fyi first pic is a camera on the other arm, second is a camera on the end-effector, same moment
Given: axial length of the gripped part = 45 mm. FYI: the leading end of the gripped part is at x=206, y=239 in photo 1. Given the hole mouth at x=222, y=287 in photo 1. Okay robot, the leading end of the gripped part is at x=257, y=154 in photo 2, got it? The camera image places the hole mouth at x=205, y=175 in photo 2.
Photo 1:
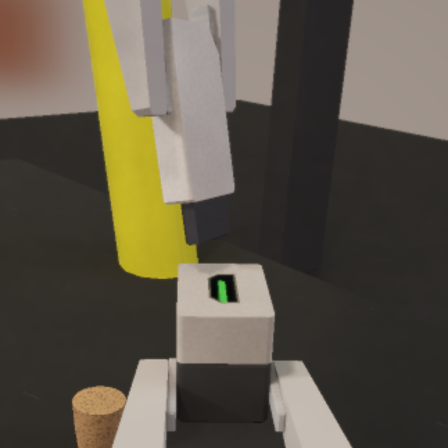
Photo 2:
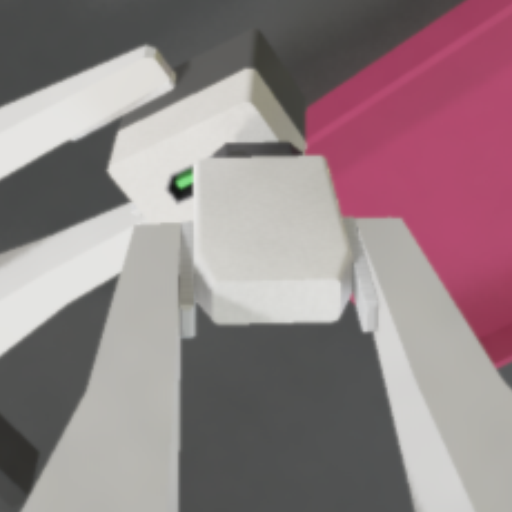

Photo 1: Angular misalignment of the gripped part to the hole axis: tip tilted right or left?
Right
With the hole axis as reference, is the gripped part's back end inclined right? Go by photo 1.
No
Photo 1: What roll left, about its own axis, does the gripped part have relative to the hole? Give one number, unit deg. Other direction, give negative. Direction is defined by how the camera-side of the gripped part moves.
31
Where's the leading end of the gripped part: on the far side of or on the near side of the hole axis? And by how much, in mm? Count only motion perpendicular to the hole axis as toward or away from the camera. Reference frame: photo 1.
Far side, 12 mm
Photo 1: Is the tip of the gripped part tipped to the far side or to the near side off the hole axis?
Near side
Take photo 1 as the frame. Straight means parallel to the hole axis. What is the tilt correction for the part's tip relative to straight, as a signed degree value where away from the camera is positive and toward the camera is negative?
+12°
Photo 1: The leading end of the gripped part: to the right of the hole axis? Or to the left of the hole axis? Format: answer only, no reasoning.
Left
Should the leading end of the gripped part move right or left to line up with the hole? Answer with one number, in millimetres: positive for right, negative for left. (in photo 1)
4
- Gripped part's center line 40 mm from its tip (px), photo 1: x=181, y=47
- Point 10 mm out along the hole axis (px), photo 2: x=200, y=213
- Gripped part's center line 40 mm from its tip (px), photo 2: x=273, y=282
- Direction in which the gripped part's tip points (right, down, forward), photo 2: [-0.02, -0.39, 0.92]
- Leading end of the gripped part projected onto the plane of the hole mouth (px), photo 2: x=259, y=131
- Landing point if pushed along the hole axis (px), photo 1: x=205, y=266
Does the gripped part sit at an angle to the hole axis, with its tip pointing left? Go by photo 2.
Yes
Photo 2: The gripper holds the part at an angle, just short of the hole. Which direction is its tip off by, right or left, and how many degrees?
Left, 4 degrees
